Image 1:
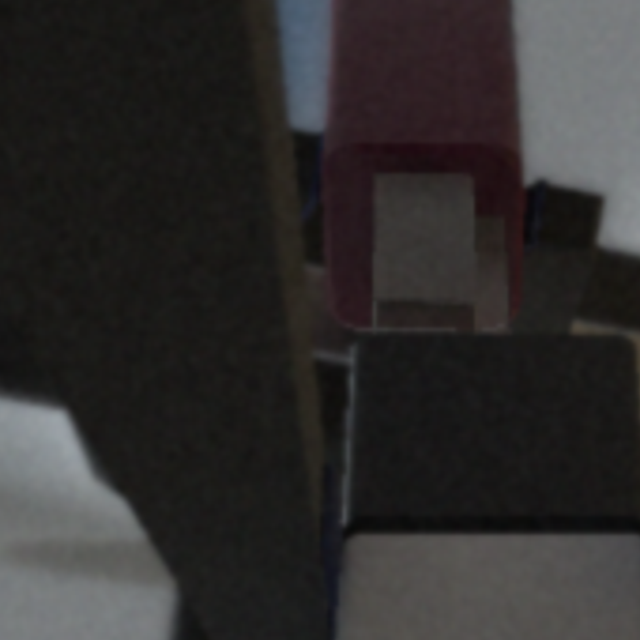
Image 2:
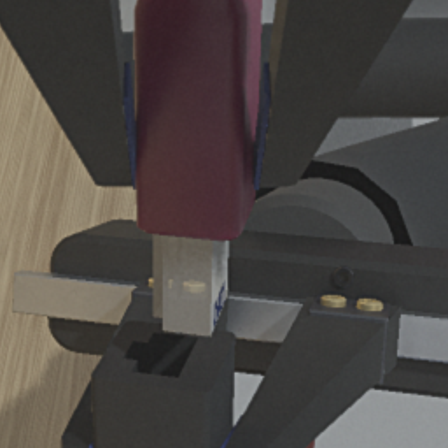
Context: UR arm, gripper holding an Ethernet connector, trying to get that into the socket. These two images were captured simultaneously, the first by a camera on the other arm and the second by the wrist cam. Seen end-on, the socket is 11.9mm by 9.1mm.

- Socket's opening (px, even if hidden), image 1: (494, 446)
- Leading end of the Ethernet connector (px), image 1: (424, 376)
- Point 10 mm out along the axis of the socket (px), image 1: (493, 346)
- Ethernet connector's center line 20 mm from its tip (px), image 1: (423, 204)
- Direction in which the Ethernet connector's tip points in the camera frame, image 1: [0.02, 0.73, -0.68]
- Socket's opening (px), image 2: (165, 354)
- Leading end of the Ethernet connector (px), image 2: (195, 314)
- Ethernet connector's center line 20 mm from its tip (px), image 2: (197, 181)
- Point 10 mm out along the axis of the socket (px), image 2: (164, 290)
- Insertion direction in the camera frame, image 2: [0.00, 0.93, 0.36]
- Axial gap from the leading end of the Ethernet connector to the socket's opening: 6.9 mm
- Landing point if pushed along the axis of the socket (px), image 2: (195, 357)
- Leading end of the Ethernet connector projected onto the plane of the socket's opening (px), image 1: (423, 446)
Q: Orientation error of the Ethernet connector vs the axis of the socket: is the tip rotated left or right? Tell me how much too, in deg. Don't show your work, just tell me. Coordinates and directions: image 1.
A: 1° right
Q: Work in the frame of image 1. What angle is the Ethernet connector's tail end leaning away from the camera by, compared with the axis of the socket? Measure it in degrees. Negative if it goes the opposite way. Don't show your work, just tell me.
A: +2
